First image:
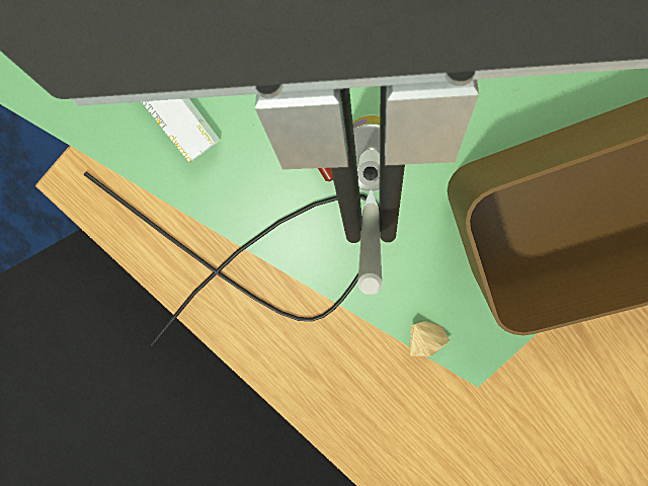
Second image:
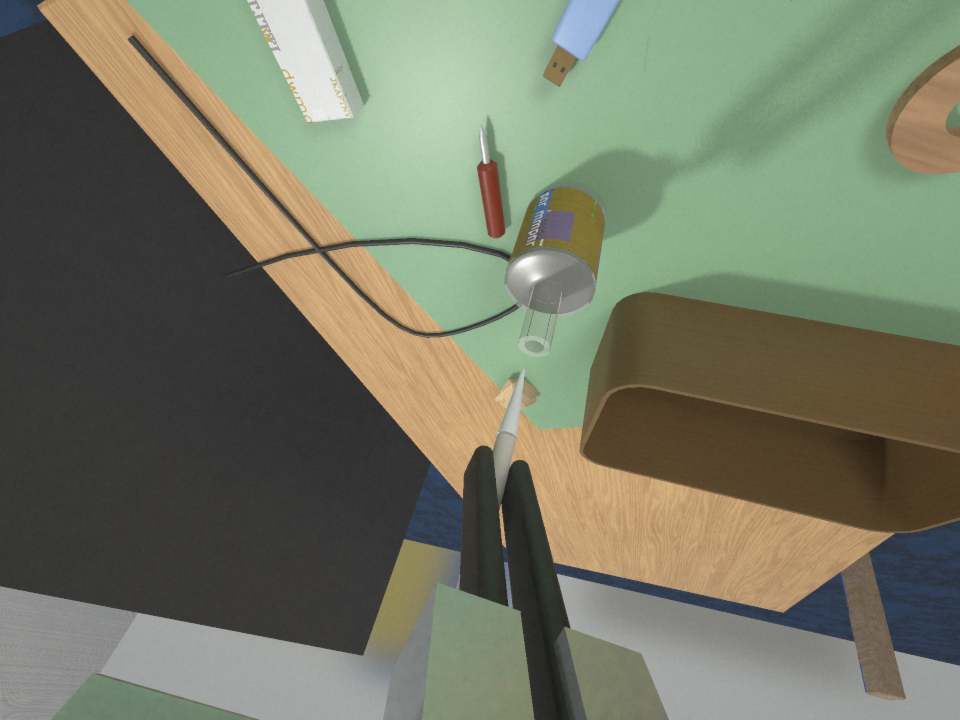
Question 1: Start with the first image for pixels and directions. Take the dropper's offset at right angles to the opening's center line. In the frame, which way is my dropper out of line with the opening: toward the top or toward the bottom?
bottom
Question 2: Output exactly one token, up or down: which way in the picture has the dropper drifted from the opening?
down
